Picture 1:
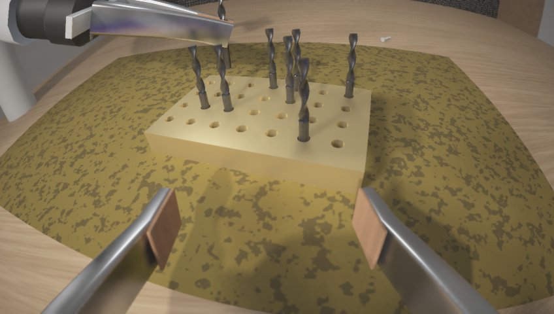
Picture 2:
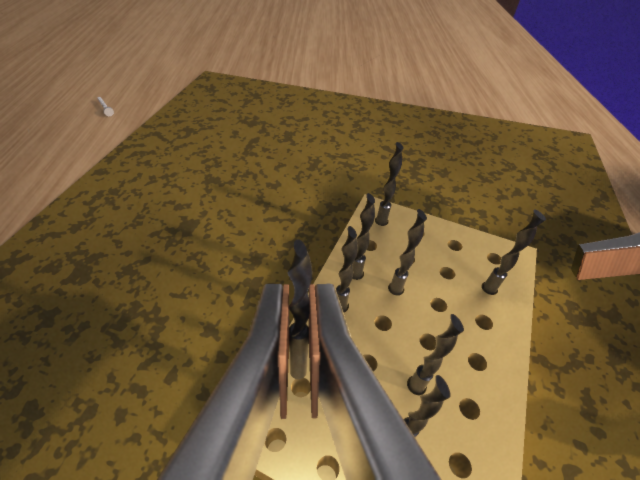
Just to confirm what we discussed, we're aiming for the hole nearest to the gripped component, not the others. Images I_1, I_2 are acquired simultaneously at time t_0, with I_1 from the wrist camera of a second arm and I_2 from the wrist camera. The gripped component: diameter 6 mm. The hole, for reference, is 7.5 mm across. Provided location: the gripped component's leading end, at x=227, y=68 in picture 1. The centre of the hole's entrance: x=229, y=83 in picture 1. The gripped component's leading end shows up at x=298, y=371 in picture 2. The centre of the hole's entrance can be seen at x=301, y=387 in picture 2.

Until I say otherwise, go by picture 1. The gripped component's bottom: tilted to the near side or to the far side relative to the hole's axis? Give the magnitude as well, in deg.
1° to the far side
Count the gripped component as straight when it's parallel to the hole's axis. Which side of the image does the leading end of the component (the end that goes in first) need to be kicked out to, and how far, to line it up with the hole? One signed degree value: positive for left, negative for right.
-2°
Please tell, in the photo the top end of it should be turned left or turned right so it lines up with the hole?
left
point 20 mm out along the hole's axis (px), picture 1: x=226, y=62
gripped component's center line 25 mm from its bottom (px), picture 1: x=224, y=39
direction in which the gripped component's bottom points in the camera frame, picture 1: [0.03, 0.75, 0.66]
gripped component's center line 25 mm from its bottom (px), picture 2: x=298, y=335
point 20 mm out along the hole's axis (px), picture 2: x=301, y=365
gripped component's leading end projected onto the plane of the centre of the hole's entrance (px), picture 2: x=298, y=386
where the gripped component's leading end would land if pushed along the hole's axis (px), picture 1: x=230, y=83
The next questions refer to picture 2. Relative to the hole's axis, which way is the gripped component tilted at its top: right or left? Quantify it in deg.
0°
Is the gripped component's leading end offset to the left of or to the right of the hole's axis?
left
